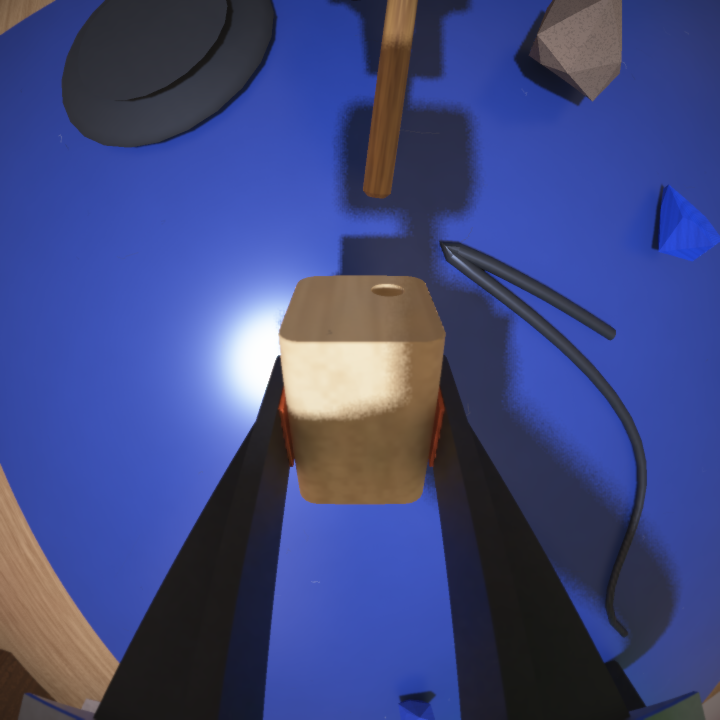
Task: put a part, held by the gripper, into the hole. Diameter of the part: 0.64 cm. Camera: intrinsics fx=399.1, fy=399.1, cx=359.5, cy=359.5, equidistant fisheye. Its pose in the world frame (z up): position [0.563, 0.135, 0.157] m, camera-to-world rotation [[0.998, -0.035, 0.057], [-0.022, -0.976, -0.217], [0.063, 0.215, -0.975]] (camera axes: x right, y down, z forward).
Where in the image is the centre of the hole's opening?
(387, 289)
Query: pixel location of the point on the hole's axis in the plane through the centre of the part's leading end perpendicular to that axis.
(390, 205)
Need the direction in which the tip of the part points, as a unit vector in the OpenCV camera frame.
[-0.11, 0.83, 0.55]
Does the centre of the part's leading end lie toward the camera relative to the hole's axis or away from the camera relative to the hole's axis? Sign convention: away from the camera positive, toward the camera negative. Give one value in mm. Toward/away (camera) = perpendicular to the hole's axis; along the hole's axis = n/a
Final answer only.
12.2
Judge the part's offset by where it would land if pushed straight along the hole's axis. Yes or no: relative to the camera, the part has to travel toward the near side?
Yes
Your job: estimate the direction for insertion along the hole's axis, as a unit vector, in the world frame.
[0.00, -0.94, -0.33]
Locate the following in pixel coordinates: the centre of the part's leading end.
(376, 196)
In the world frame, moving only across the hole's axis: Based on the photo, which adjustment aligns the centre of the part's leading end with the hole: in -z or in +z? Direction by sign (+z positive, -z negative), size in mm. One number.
11.7
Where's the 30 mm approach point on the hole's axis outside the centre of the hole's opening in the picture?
(391, 148)
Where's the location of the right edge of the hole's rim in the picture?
(403, 290)
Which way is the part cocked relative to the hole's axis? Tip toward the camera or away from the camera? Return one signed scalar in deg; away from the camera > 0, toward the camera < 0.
1
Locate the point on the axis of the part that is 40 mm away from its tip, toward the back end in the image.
(398, 27)
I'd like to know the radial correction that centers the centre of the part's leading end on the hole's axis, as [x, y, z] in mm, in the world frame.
[1.5, -4.1, 11.7]
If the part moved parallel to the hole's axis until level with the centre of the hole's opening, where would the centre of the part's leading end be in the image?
(375, 271)
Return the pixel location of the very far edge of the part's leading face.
(376, 195)
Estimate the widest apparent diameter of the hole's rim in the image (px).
32 px
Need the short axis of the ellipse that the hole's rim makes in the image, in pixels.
12 px
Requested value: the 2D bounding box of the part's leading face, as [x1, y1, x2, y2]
[367, 194, 385, 198]
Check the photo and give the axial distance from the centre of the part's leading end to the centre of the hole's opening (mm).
18.4 mm
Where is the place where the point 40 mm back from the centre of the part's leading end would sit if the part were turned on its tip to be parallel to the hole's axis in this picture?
(377, 27)
